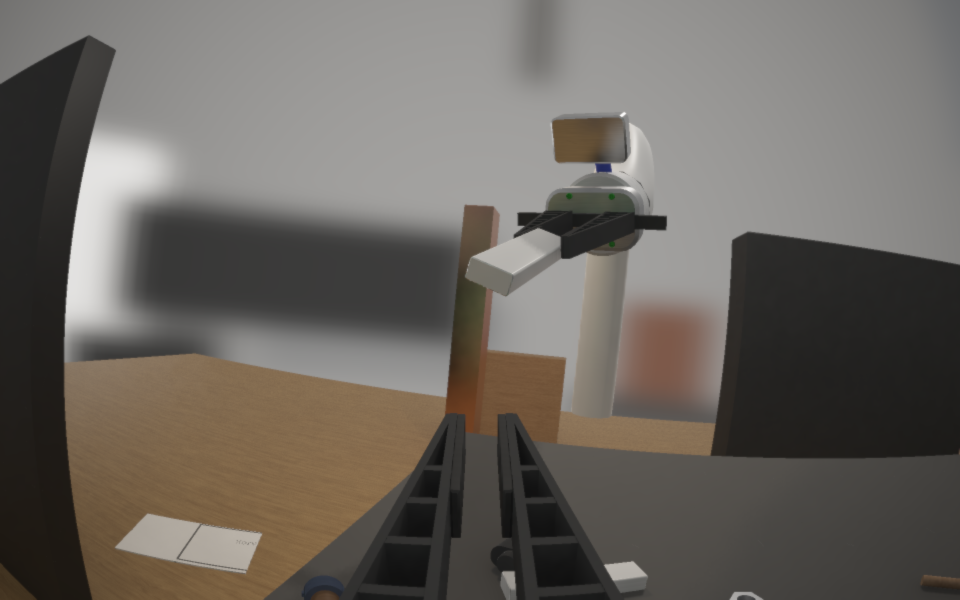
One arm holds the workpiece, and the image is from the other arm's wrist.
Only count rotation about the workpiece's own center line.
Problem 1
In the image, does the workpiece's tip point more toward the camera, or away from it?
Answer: toward

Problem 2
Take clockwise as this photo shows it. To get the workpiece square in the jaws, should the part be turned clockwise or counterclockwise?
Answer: counterclockwise

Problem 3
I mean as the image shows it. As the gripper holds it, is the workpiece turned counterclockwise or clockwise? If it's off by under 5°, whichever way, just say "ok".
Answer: clockwise

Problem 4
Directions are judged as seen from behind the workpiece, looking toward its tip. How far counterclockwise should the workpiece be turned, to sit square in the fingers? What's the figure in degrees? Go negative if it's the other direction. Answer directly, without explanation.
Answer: -20
